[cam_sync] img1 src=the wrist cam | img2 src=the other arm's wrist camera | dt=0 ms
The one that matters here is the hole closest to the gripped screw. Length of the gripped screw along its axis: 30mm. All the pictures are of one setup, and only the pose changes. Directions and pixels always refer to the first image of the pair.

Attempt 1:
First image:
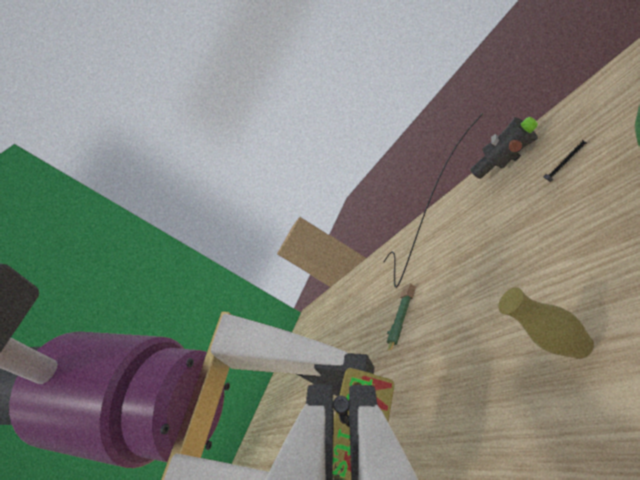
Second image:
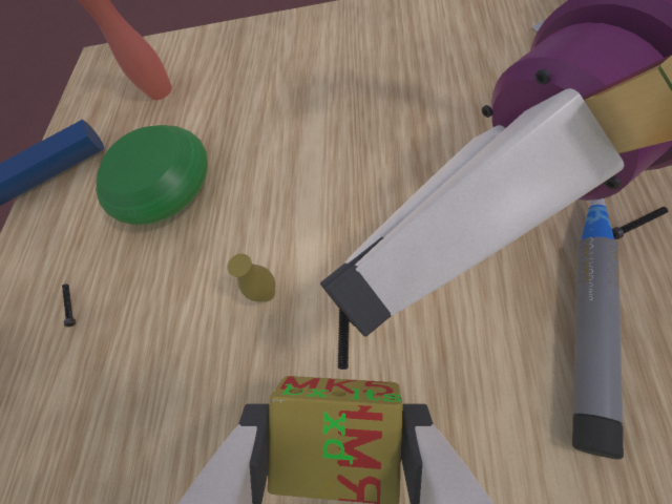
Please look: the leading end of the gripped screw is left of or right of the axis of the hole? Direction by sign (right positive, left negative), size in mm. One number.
-2.8
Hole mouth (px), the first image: (350, 421)
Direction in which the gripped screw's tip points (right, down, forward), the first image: [0.09, 0.57, 0.82]

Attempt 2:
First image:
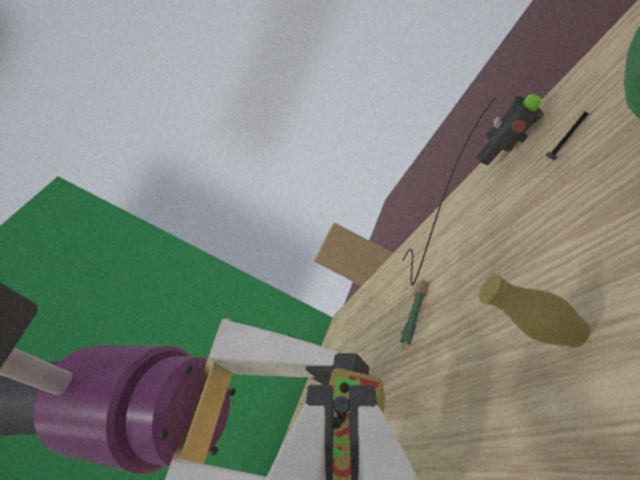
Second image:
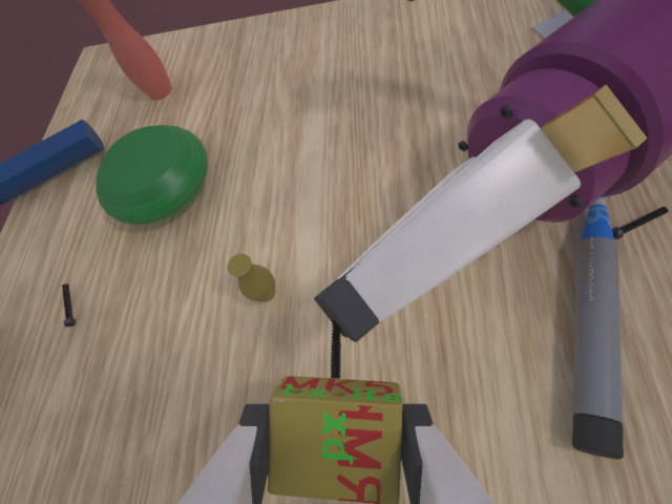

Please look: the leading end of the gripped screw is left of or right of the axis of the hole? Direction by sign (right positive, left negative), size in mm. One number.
3.1
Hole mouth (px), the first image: (335, 422)
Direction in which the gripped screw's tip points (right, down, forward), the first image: [0.05, 0.56, 0.83]

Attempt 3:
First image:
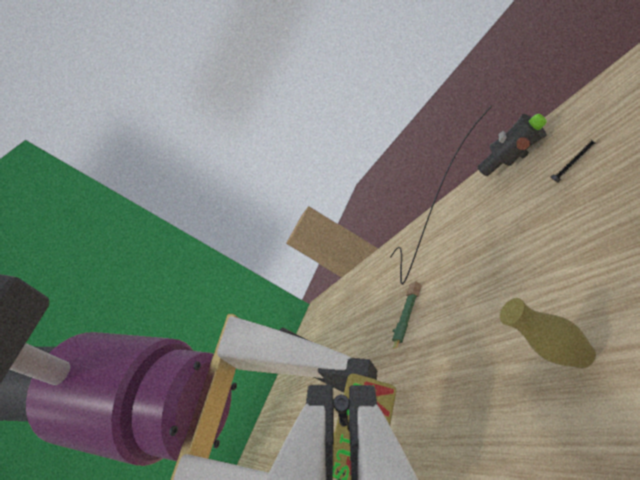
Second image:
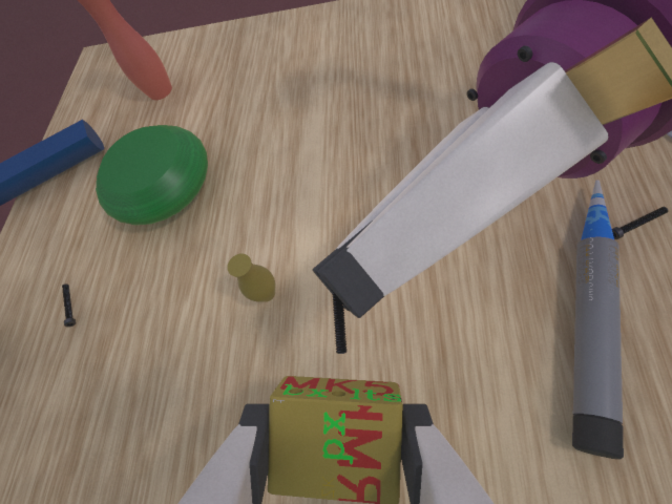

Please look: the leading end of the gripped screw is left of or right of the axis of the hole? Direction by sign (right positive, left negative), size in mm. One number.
-3.6
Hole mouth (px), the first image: (352, 426)
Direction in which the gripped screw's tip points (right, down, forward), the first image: [0.08, 0.61, 0.79]
